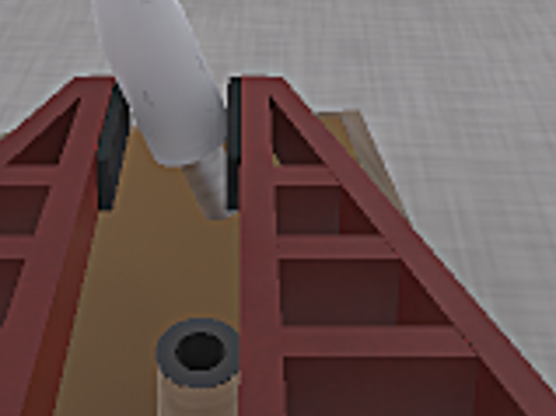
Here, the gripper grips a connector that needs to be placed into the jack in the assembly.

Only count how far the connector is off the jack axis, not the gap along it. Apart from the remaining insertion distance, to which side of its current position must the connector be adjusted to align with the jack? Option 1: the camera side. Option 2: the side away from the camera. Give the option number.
1
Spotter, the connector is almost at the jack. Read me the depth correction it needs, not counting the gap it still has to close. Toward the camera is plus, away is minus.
+10.4 mm
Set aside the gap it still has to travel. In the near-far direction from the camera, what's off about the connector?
It's too far from the camera.
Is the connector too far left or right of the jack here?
right
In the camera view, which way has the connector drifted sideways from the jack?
To the right
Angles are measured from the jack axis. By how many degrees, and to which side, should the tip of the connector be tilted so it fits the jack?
21° to the left
